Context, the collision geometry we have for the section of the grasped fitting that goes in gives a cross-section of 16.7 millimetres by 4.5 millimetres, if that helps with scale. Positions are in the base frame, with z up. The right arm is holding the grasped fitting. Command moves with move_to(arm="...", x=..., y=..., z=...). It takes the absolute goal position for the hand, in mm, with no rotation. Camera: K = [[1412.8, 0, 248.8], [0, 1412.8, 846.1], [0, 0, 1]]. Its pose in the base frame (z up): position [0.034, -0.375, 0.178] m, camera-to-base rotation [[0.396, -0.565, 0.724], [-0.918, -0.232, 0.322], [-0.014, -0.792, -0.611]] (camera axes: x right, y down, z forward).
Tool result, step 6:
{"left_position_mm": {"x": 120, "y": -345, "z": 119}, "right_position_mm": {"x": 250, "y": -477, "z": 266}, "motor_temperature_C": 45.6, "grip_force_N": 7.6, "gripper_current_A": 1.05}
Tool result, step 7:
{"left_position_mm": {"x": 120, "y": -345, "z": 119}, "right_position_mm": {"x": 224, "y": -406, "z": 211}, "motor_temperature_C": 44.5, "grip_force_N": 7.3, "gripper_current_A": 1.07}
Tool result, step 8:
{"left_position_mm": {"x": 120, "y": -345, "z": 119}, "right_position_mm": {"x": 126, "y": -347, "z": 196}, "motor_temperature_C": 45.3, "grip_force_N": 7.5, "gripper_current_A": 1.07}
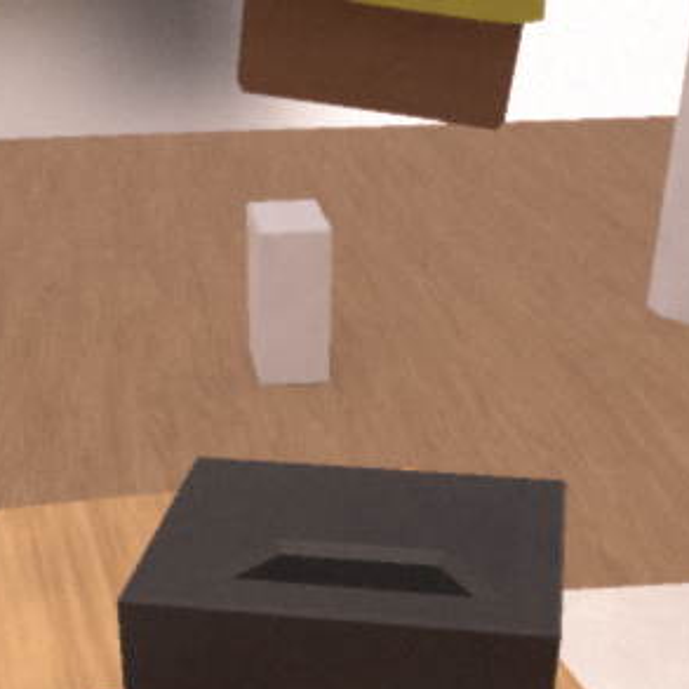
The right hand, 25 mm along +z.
move_to(arm="right", x=126, y=-347, z=221)
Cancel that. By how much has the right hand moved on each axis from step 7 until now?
{"x": -98, "y": 59, "z": -15}
